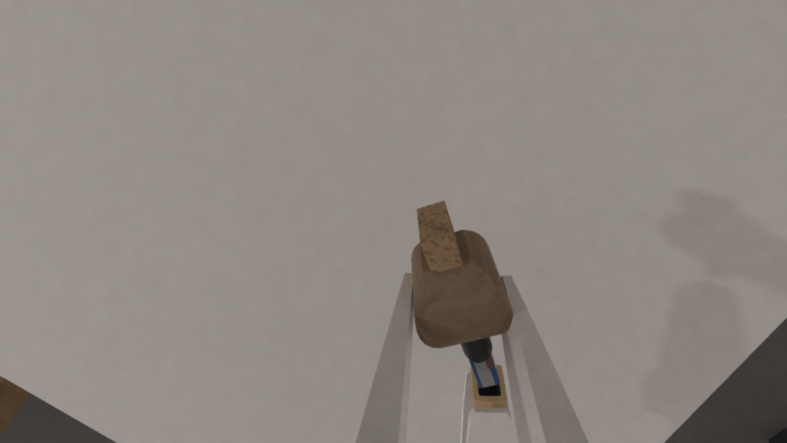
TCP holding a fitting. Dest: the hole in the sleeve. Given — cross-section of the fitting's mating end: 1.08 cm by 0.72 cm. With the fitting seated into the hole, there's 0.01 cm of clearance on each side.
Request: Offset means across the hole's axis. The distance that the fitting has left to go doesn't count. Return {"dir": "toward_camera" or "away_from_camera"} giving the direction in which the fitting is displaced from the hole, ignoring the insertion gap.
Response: {"dir": "toward_camera"}
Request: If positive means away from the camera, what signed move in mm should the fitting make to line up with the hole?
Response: +4.6 mm
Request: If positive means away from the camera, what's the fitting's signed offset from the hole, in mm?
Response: -4.6 mm
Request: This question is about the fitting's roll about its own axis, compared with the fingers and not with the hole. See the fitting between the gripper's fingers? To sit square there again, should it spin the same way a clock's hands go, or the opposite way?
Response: It should spin the same way as a clock's hands, by 5°.
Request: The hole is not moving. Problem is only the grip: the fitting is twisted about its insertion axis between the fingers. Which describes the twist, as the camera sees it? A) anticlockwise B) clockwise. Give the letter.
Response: A
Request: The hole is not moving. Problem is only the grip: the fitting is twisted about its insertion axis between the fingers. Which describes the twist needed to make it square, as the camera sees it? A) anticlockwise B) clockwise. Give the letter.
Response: B
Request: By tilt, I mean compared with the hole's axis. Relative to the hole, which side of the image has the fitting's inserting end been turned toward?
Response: Right
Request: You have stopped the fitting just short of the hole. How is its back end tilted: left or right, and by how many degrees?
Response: Left, 12°
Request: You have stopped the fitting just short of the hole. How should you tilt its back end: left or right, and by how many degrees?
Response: Right, 12°
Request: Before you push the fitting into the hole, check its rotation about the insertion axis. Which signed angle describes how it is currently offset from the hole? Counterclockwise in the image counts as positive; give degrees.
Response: +5°
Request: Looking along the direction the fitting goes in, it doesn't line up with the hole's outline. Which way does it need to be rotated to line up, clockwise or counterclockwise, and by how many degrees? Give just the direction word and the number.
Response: clockwise 5
